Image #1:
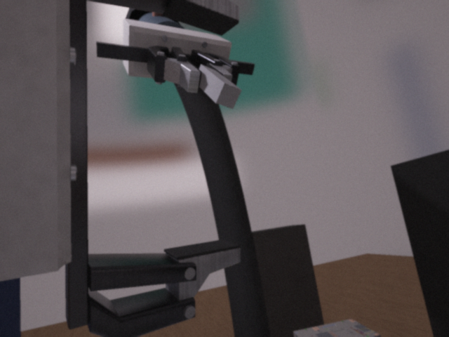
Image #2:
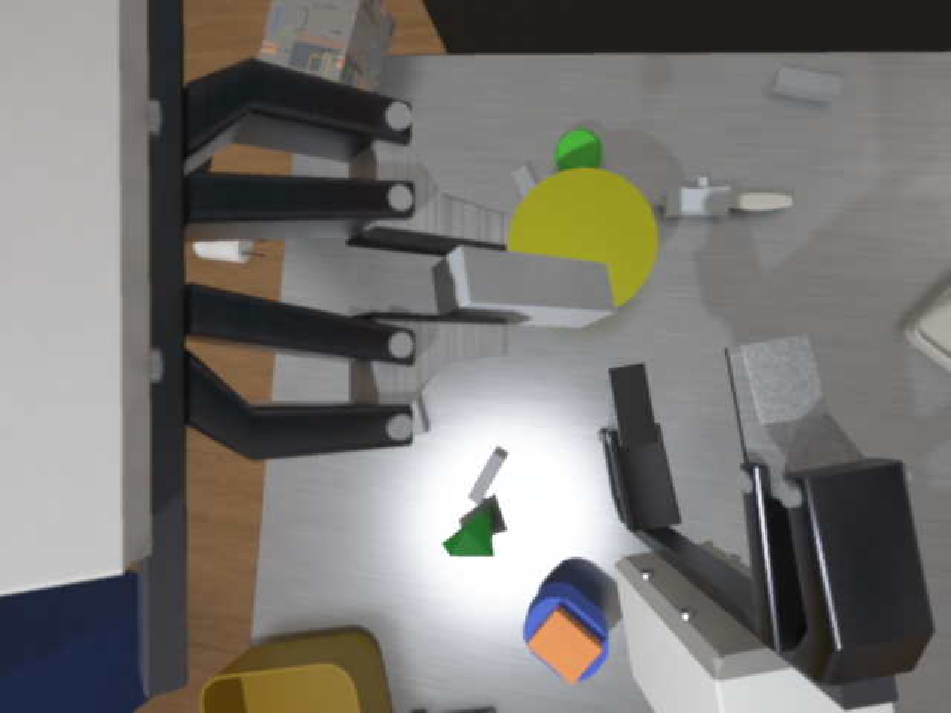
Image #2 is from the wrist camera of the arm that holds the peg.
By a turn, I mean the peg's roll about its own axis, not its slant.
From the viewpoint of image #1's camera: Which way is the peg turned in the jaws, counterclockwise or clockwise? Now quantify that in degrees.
Clockwise, 14.5°
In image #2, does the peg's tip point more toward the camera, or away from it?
Away
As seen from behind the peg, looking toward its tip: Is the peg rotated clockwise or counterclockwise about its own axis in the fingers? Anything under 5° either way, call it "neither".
Counterclockwise
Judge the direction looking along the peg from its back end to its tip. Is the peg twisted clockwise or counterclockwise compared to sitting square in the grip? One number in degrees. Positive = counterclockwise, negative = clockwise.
14.5
